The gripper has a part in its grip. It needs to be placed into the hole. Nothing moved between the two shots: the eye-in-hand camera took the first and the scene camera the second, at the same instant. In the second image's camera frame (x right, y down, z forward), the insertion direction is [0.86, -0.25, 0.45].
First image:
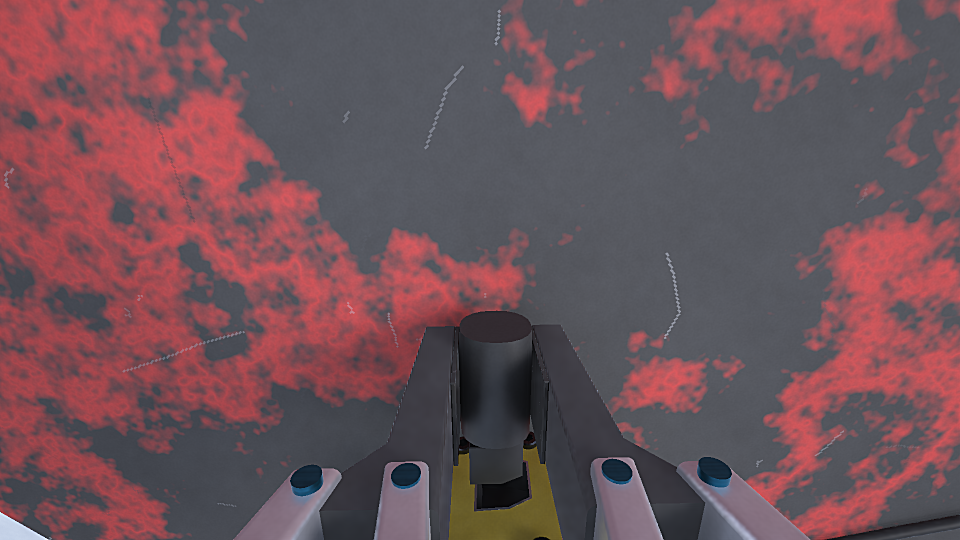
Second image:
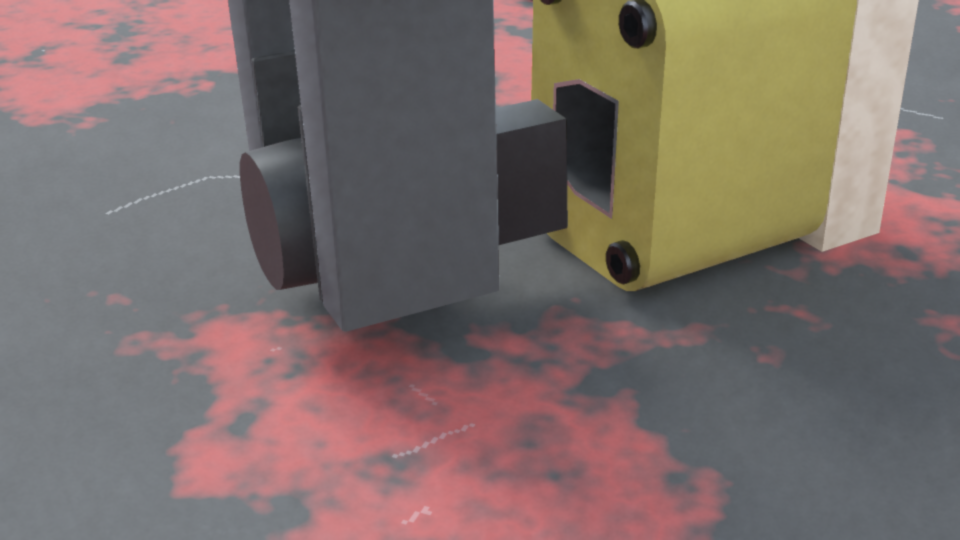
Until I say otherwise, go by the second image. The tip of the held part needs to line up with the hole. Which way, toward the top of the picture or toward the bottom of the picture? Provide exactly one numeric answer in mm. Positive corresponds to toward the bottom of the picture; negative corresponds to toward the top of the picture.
-0.7
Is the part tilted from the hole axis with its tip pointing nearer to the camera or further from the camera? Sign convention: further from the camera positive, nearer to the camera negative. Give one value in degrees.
-6
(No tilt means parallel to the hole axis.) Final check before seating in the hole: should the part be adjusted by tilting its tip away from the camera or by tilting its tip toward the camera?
It should be adjusted by tilting its tip 6° away from the camera.
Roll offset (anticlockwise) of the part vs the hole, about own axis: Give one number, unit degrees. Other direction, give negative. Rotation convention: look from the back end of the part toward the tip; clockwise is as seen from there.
2
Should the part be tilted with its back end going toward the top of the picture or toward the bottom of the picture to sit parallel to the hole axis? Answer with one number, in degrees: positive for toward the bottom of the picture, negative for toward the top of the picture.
1
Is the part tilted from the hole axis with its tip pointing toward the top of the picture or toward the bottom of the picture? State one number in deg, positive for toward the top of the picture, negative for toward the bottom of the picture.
-1
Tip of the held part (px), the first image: (495, 460)
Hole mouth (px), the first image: (502, 480)
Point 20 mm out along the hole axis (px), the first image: (495, 428)
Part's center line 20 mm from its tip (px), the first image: (495, 403)
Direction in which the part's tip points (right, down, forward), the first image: [0.01, 0.95, 0.31]
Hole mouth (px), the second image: (583, 141)
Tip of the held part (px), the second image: (544, 156)
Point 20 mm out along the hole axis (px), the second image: (472, 170)
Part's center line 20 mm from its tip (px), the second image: (423, 184)
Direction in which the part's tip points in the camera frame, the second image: [0.91, -0.23, 0.35]
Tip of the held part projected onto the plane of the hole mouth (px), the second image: (588, 145)
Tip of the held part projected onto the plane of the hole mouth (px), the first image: (497, 481)
